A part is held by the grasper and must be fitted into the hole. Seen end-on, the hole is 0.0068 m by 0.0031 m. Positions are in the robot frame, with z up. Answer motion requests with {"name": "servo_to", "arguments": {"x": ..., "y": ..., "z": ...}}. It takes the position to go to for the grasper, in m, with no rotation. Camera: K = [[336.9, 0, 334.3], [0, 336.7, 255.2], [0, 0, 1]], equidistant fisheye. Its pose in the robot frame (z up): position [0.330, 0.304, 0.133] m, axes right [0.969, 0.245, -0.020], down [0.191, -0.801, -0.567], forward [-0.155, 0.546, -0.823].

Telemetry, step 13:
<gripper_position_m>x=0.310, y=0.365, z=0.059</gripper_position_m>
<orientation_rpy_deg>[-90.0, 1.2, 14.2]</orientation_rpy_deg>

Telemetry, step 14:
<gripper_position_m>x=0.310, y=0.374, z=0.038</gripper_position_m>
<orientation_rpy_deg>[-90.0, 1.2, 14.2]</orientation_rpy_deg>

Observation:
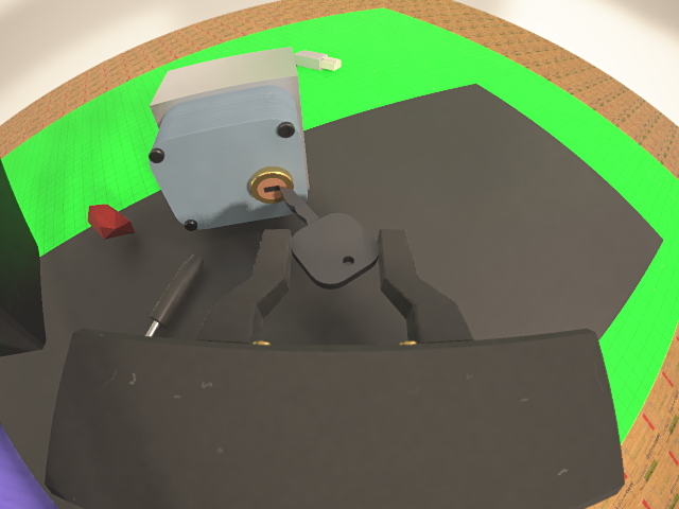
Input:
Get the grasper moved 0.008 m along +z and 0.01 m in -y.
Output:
{"name": "servo_to", "arguments": {"x": 0.310, "y": 0.364, "z": 0.046}}
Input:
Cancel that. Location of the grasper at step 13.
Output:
x=0.310, y=0.365, z=0.059
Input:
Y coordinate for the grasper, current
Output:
0.374 m
